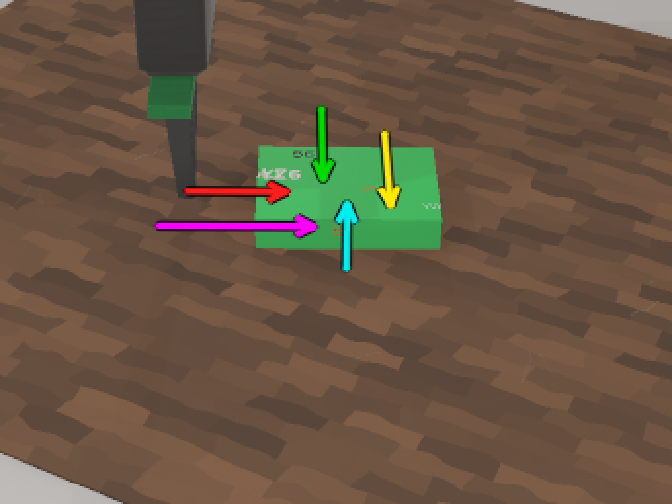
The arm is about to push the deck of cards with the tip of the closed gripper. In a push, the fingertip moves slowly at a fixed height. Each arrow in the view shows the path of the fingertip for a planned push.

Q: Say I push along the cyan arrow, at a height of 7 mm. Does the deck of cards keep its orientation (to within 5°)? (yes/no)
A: yes
